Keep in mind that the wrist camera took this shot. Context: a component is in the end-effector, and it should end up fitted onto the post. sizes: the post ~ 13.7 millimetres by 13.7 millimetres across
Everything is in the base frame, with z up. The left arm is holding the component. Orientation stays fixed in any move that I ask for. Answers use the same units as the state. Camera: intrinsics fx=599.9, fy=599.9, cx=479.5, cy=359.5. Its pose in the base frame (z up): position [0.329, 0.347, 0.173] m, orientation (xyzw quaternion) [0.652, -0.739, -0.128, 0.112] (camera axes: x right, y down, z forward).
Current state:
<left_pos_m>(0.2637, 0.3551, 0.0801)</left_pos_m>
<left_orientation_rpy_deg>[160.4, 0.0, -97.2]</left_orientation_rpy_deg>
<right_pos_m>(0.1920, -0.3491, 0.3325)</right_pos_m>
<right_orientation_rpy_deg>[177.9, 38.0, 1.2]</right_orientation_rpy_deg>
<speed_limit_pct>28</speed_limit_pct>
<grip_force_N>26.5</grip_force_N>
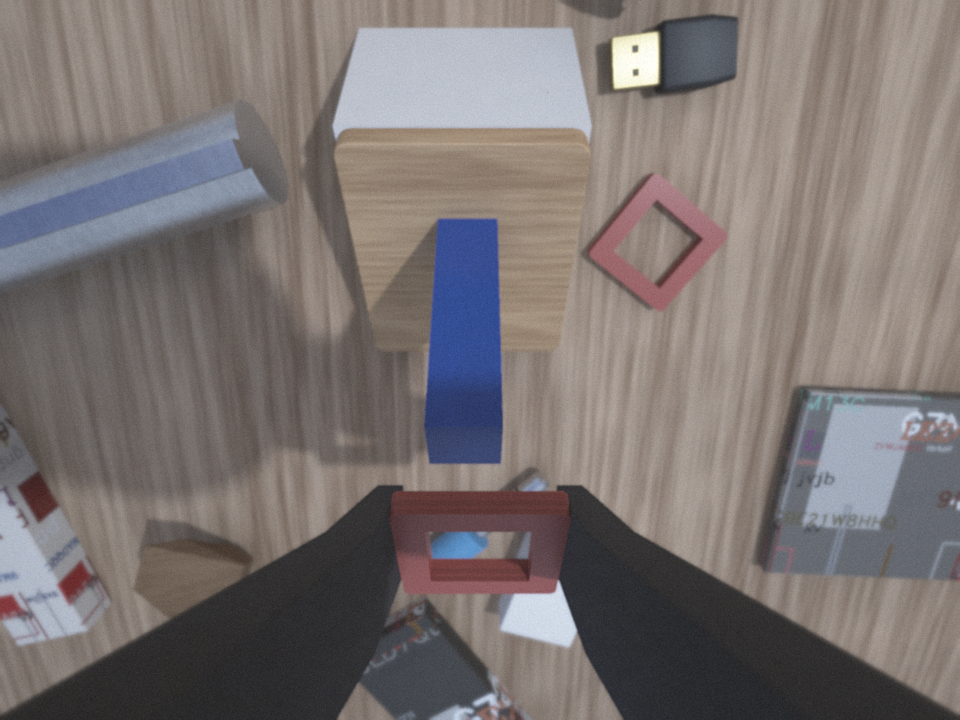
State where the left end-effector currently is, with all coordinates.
(0.2637, 0.3551, 0.0801)
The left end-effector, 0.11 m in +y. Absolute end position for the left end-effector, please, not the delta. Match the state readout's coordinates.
(0.2637, 0.4651, 0.0801)
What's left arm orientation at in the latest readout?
[160.4, 0.0, -97.2]
